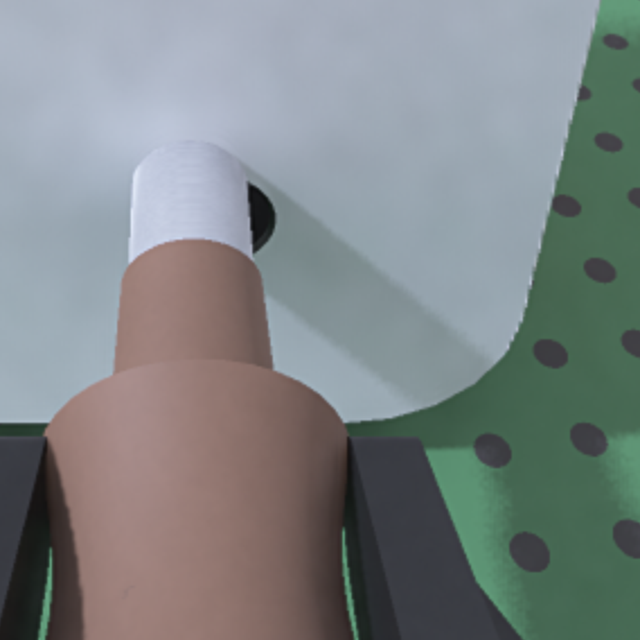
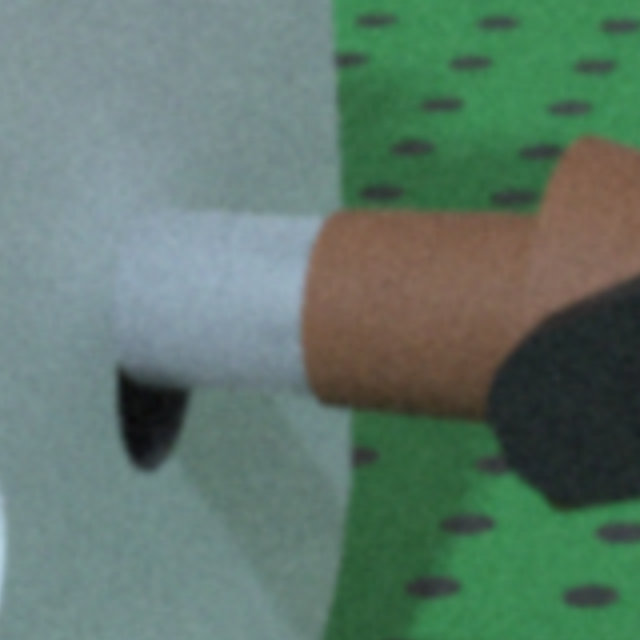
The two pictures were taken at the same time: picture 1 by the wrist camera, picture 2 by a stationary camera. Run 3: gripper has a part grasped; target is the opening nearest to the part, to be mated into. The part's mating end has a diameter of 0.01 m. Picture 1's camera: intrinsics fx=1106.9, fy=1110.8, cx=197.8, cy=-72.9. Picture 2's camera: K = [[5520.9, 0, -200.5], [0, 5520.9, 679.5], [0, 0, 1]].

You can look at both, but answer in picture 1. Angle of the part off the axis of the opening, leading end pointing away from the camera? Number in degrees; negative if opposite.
+1

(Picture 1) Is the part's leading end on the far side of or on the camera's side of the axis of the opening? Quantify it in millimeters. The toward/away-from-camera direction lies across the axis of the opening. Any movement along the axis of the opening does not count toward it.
5.3 mm to the camera's side

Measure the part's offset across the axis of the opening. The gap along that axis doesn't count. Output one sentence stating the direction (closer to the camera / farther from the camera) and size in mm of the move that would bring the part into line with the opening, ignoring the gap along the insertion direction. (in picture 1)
Move it 5.3 mm farther from the camera.

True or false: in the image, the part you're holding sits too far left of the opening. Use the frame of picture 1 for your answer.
True

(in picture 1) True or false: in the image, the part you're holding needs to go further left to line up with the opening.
False

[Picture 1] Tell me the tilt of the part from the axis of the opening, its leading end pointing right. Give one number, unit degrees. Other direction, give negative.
-1

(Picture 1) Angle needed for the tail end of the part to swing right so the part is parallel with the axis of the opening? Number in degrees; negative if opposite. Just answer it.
-1
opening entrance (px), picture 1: [210, 221]
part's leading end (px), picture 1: [189, 181]
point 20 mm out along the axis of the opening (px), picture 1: [212, 426]
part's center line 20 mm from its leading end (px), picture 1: [193, 383]
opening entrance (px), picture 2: [156, 370]
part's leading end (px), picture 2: [142, 296]
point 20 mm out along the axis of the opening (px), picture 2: [484, 402]
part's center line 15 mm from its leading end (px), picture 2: [392, 312]
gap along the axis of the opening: 0.3 mm
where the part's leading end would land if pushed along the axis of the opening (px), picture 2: [138, 296]
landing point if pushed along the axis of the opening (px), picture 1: [189, 178]

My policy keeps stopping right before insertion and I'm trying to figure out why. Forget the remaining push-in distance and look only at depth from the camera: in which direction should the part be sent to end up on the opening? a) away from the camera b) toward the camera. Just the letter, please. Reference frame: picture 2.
a

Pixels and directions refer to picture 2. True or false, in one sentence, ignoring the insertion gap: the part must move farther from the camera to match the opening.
True, it must move farther from the camera.
